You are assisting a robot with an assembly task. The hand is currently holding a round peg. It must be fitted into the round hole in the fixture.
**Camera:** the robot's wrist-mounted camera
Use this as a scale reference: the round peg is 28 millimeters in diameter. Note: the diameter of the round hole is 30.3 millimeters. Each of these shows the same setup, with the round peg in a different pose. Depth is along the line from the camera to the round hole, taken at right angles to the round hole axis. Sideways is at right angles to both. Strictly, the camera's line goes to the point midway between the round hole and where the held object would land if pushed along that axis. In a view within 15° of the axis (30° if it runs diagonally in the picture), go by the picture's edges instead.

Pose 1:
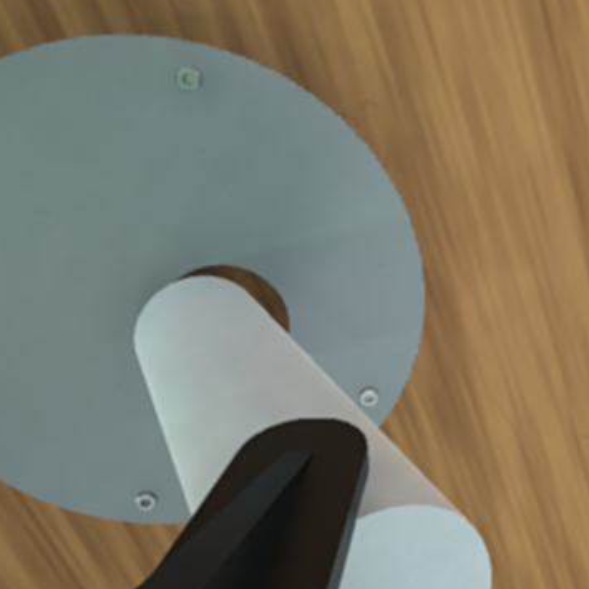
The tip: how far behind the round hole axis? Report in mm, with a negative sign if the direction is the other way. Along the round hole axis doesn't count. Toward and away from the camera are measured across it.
2.1
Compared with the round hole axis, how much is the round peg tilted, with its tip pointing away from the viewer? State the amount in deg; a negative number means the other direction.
13
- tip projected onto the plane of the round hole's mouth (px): (206, 325)

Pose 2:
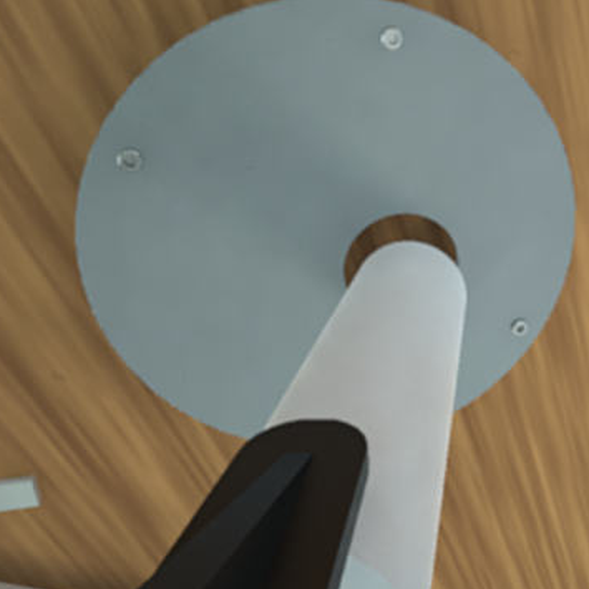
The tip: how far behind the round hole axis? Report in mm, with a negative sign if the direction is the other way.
2.6
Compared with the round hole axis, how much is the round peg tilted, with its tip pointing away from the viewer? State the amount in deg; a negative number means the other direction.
13
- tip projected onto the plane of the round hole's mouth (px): (402, 277)

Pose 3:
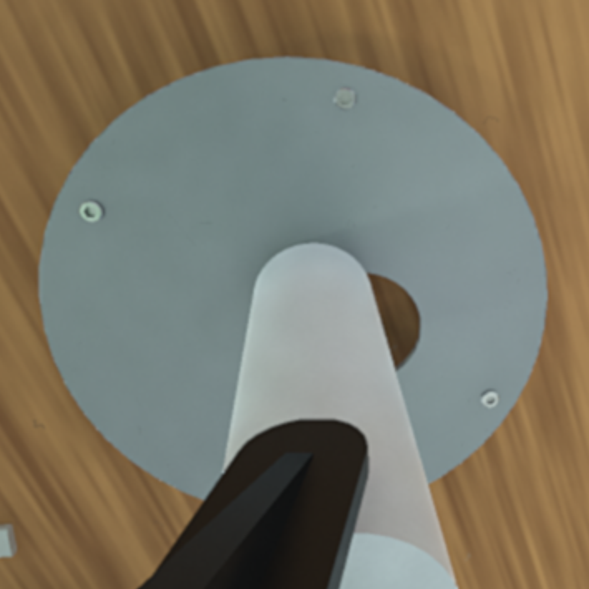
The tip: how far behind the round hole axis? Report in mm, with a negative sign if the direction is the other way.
-7.9
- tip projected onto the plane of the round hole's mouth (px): (314, 295)

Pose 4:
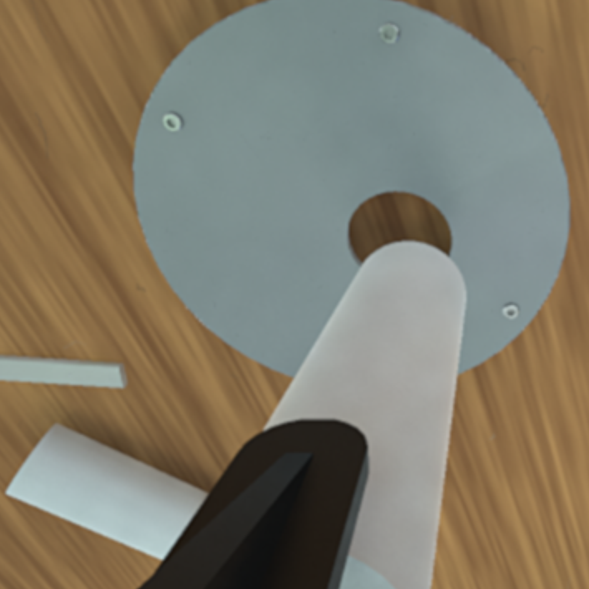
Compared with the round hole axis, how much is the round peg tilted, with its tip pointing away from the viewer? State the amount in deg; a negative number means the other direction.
10
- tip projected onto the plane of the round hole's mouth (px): (421, 240)

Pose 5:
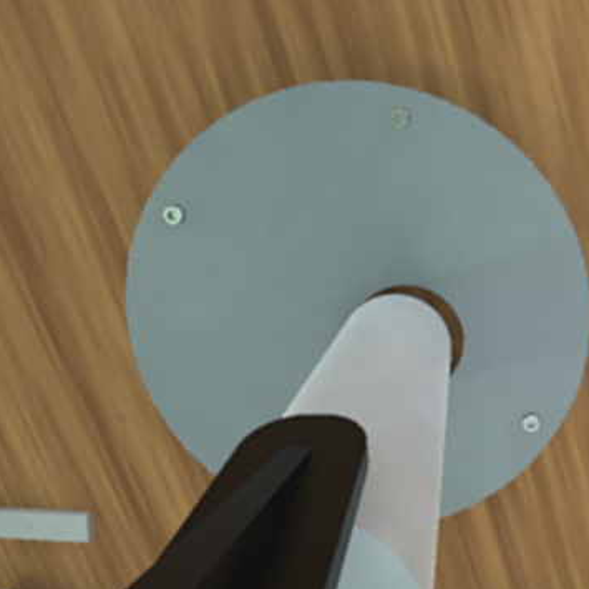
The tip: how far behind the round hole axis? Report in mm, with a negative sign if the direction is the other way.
0.9
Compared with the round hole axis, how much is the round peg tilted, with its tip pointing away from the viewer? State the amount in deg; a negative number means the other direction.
3
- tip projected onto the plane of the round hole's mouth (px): (399, 341)

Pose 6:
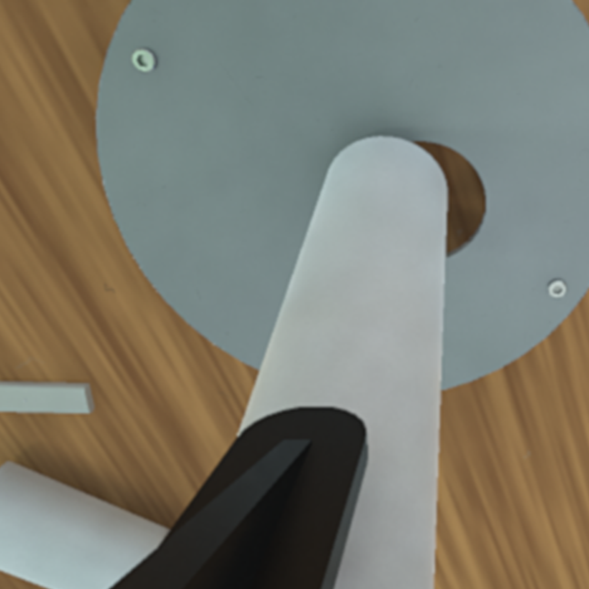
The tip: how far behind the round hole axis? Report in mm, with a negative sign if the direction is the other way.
-1.6
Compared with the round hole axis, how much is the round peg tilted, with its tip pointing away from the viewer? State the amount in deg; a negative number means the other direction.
-10
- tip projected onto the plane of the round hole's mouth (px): (388, 188)

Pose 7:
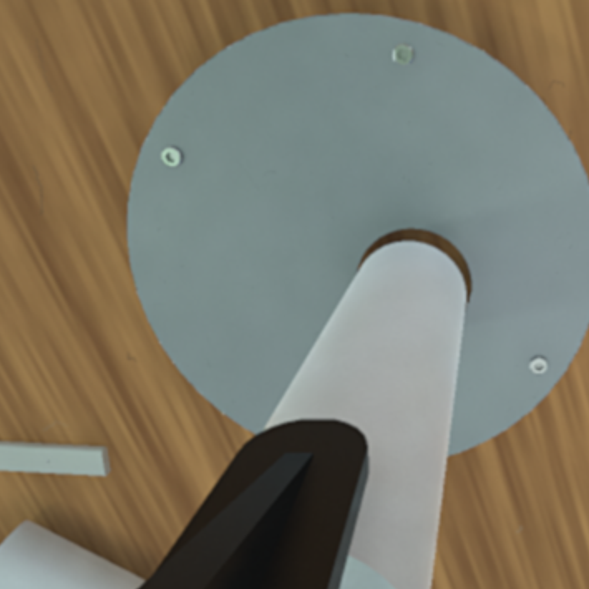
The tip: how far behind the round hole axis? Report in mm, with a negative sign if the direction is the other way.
0.0
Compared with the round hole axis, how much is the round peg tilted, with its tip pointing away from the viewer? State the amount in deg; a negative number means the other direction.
0
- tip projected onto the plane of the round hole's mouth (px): (413, 284)

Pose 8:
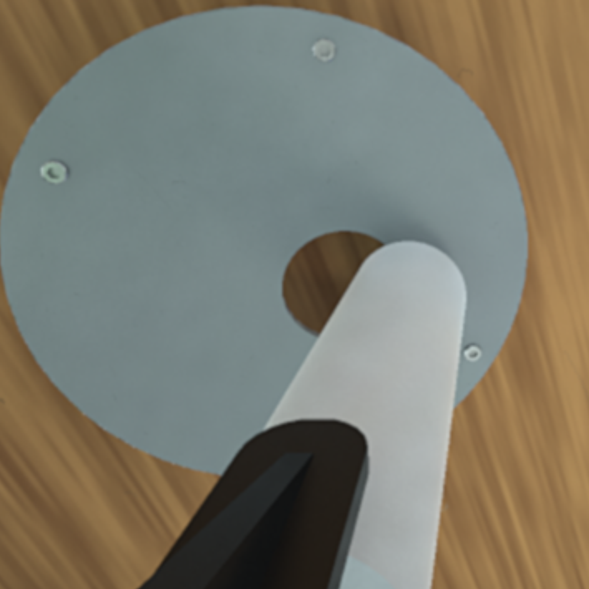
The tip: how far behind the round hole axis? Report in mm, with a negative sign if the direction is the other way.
4.1
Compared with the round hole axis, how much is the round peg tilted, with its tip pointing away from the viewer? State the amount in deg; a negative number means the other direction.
7
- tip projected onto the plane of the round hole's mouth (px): (406, 284)
